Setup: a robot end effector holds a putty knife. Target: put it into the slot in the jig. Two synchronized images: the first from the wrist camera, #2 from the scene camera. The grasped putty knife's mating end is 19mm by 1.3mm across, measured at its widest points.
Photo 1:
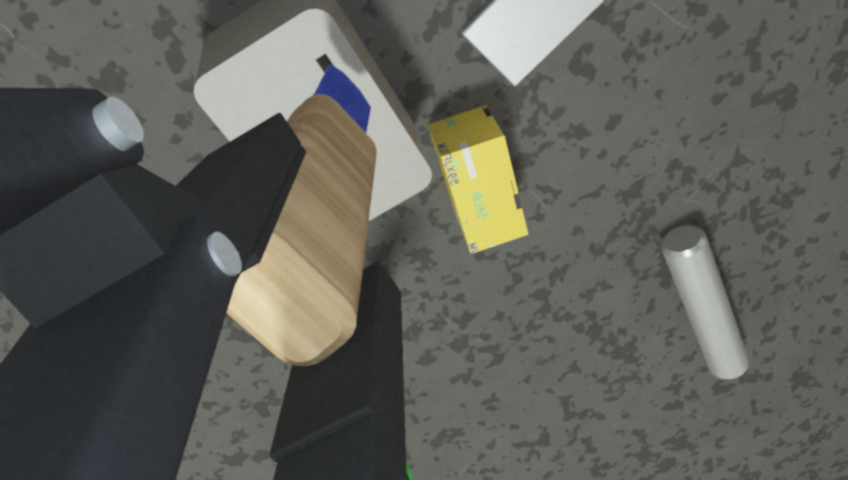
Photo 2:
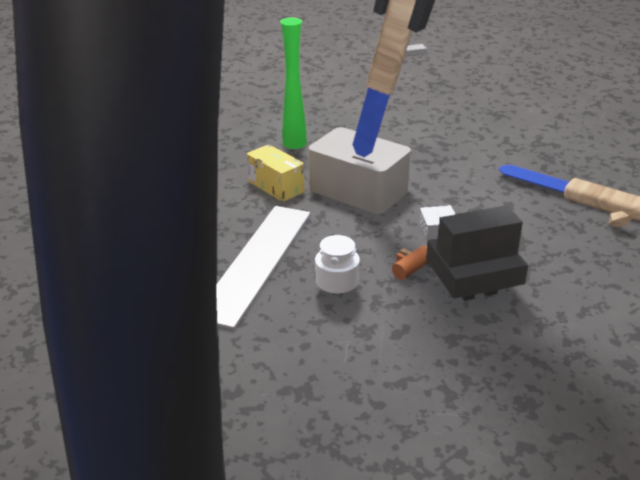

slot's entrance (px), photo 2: [362, 159]
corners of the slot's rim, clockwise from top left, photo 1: [315, 59], [325, 53], [359, 104], [350, 110]
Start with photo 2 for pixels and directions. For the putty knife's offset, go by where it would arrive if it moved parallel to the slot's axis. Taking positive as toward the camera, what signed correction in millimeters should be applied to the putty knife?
-4.0 mm
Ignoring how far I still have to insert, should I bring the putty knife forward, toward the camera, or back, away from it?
I should bring it back.
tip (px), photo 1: [351, 82]
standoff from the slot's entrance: 5.8 mm
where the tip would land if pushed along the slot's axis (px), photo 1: [349, 75]
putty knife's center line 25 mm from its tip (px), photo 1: [345, 98]
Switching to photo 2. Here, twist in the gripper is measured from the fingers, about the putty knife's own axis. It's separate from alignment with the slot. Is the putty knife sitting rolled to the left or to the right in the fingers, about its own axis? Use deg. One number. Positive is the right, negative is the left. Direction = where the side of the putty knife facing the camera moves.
11.4
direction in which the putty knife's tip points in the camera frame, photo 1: [-0.02, -0.40, 0.92]
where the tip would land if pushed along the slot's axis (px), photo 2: [360, 161]
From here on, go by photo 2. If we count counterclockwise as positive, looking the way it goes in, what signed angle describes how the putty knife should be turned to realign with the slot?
-11.4°
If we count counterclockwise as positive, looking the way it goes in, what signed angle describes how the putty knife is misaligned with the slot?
11.4°
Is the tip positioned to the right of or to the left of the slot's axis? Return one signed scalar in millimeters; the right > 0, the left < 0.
-2.5
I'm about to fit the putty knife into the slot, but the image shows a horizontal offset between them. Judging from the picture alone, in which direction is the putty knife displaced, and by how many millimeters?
Left, 2.5 mm.
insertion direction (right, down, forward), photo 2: [0.00, 0.83, 0.56]
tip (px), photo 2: [360, 155]
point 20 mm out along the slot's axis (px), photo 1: [343, 106]
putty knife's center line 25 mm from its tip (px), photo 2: [367, 131]
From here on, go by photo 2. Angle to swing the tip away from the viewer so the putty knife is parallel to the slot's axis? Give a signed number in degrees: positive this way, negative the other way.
-5.1
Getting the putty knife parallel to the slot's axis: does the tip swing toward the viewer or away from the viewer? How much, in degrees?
5.1° toward
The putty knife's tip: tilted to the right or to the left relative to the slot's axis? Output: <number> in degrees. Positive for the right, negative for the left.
-12.6
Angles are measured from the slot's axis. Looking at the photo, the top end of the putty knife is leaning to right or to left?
right
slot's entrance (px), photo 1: [338, 82]
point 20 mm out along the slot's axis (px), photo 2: [363, 139]
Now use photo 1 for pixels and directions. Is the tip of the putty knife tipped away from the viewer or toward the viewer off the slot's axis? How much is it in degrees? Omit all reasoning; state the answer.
11.8° away
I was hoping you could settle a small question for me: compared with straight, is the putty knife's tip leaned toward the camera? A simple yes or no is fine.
No
